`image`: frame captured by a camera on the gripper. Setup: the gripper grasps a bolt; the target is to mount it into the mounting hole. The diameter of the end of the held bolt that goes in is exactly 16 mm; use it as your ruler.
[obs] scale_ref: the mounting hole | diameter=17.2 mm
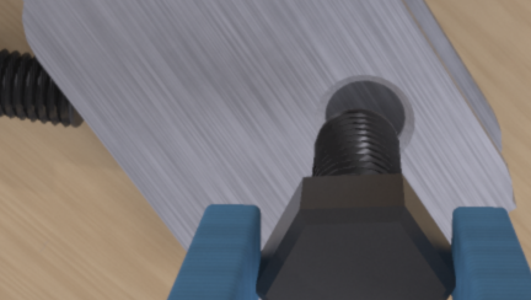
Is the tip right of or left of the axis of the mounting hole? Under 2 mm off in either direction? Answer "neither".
neither
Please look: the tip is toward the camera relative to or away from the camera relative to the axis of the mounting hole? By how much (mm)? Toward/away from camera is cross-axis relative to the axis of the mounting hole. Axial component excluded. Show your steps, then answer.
Tip at (357,145), mounting hole at (364,121)
Gap along the axis ≈ 26.4 mm
Pushed straight in, it lands at (363,93)
Its miss has a component of 28.3 px toward the camera
Scale that way ≈ 4.42 px/mm
Offset = 28.3 / 4.42 = 6.4 mm
So: 6.4 mm toward
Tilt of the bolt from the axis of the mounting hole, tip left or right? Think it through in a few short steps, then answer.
Tip at (357,145)
30 mm back along its center line: (356,225)
If it were straight, that would be at (348,224)
The difference has a component of 7.7 px right
At about 6.39 px/mm, that's 7.7 / 6.39 = 1.2 mm
Its back end leans asin(1.2 / 30) = 2° that way, so its tip points left
So: Left
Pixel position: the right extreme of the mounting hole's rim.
(405,126)
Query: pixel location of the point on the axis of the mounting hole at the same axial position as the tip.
(359,177)
